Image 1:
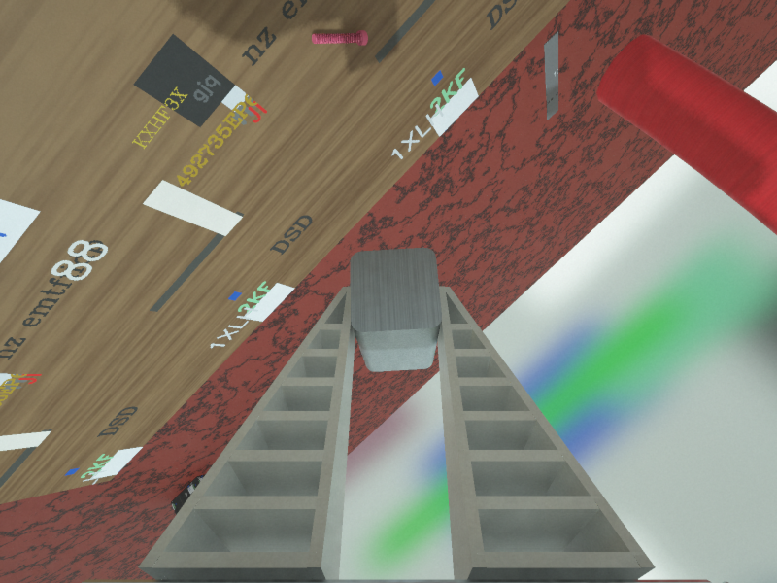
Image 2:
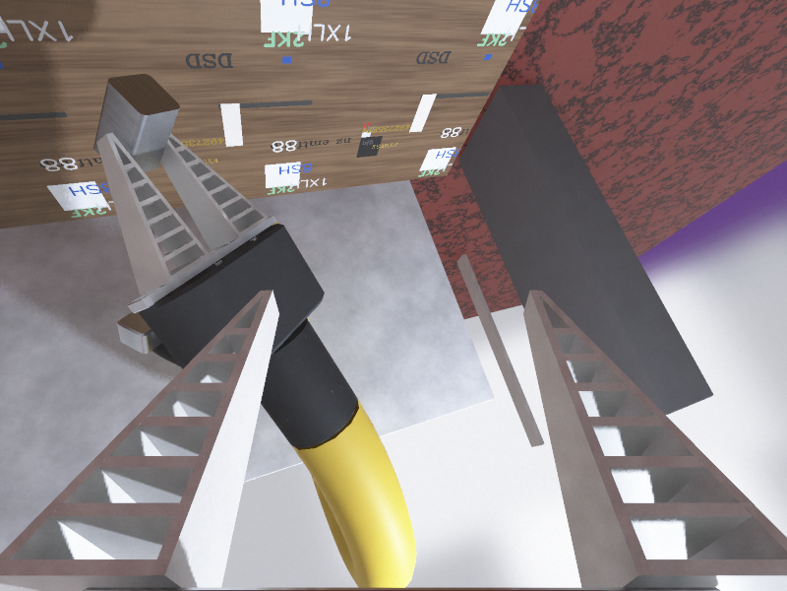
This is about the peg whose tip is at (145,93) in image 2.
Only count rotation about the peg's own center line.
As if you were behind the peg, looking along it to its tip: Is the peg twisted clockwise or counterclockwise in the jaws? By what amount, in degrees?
3 degrees counterclockwise
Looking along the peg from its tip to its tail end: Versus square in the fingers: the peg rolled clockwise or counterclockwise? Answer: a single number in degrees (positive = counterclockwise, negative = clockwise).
-3
